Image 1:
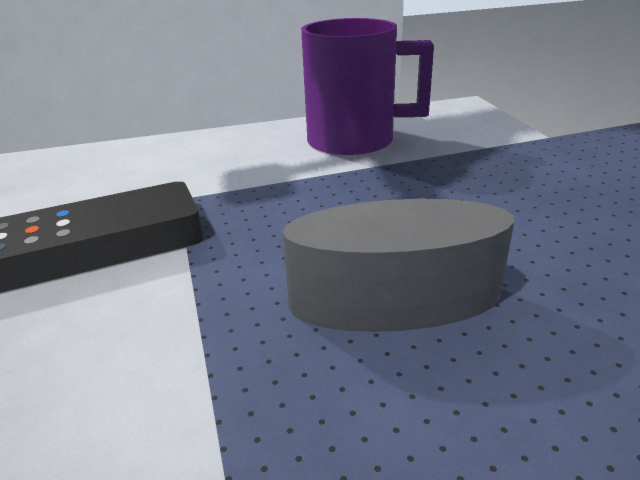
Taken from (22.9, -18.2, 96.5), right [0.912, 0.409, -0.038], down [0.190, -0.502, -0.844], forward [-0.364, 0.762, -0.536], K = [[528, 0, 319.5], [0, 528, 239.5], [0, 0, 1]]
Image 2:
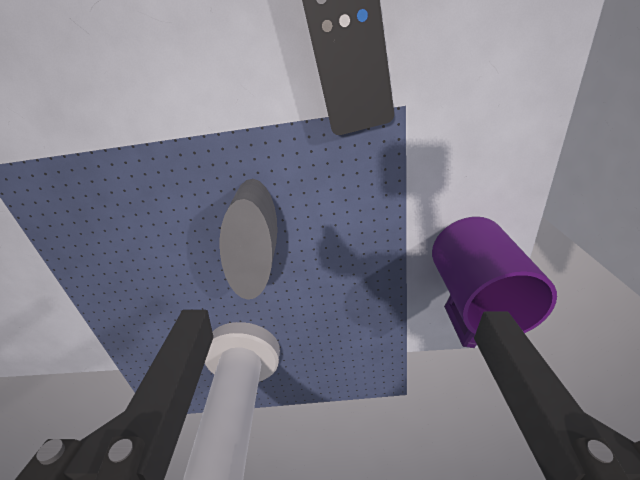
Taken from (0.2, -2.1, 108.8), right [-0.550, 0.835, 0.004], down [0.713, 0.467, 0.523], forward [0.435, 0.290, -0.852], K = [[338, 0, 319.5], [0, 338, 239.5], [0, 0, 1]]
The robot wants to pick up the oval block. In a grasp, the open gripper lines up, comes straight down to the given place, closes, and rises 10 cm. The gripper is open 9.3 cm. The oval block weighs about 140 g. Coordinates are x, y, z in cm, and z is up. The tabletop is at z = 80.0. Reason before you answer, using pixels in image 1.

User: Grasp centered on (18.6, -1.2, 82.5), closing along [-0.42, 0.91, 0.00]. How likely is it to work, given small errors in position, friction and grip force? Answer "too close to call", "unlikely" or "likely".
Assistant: Open fingertips: (392, 239) and (427, 385)
Their height above the table: 2.5 cm
Way in: a finger hits the oval block at (406, 206).
Answer: unlikely
